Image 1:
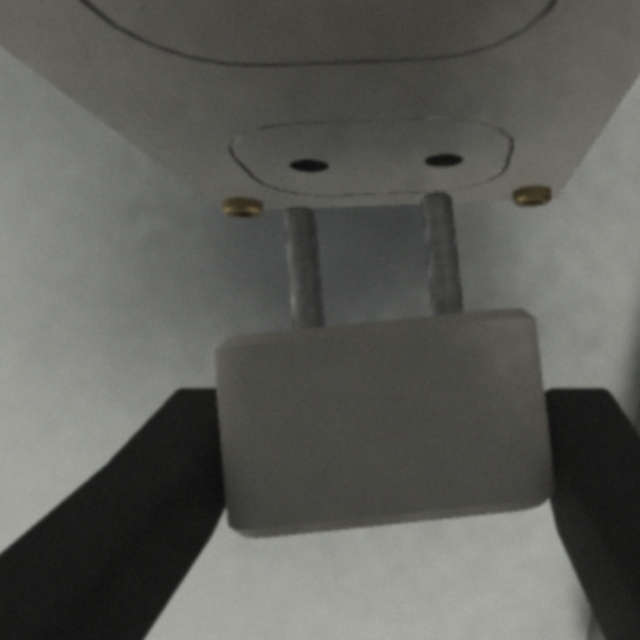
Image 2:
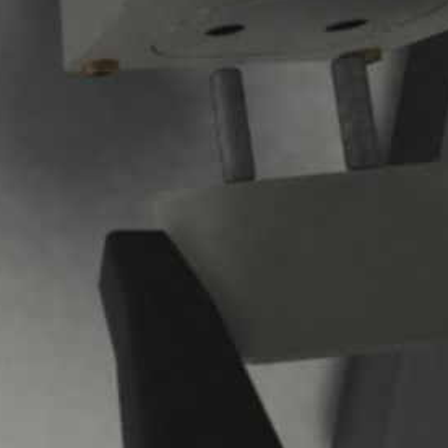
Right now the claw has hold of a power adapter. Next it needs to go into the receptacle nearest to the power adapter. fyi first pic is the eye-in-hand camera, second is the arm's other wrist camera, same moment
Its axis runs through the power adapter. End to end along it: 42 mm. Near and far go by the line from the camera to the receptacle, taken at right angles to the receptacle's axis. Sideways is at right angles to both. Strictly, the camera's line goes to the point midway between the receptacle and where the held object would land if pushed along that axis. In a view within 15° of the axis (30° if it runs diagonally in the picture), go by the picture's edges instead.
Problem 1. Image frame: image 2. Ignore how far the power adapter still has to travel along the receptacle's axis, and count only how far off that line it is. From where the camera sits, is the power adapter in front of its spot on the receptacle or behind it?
in front
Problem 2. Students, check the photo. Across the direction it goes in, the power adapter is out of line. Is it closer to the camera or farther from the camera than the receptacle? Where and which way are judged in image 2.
Closer
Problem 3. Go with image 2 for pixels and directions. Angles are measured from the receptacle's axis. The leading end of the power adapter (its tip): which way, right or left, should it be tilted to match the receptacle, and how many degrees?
Right, 3°
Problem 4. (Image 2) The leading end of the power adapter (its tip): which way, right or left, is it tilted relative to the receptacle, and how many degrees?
Left, 3°
